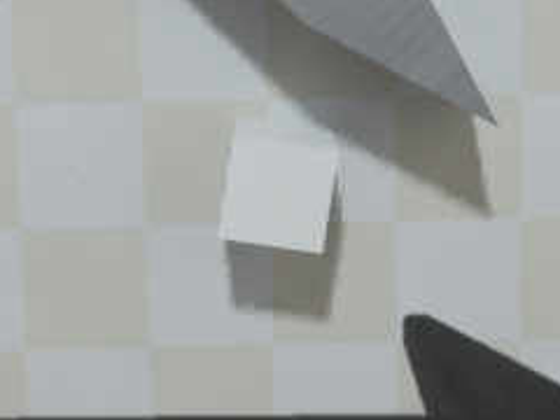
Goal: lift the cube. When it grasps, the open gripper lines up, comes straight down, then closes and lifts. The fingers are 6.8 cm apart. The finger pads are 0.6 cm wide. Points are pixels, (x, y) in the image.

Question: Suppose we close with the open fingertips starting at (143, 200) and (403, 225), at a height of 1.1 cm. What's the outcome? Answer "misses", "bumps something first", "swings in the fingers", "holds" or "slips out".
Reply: holds
